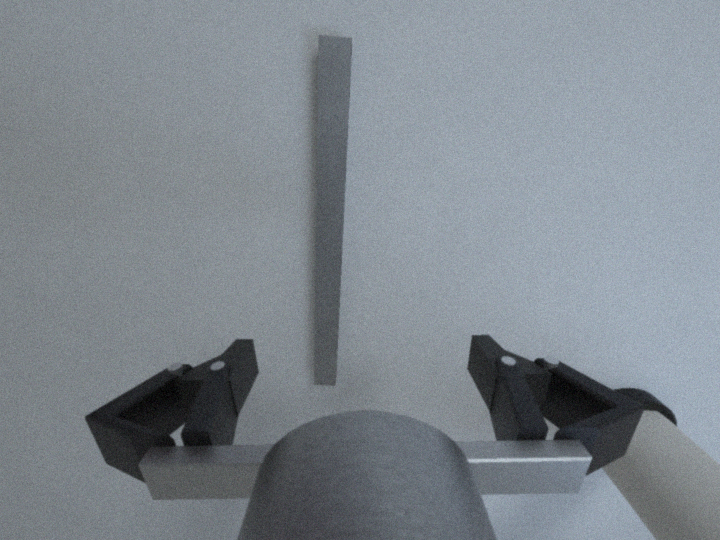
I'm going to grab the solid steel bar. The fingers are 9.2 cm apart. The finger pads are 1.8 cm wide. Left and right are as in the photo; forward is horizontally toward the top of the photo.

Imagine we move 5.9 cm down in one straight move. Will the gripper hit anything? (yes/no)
no

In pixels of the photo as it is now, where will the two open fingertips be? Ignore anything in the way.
(286, 295) and (436, 292)

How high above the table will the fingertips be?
6.4 cm

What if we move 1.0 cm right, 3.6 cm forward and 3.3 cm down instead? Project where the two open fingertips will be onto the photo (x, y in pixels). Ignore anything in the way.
(288, 253) and (476, 250)

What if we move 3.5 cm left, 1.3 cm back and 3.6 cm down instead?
(217, 335) and (381, 332)

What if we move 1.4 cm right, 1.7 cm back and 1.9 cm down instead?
(300, 360) and (479, 357)

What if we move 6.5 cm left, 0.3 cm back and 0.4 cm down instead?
(113, 357) and (319, 354)

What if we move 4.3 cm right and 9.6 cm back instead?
(356, 500) and (523, 497)

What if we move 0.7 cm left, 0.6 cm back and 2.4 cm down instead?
(258, 337) and (438, 334)

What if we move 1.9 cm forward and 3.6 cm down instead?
(273, 281) and (450, 278)

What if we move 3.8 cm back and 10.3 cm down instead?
(303, 313) and (418, 311)
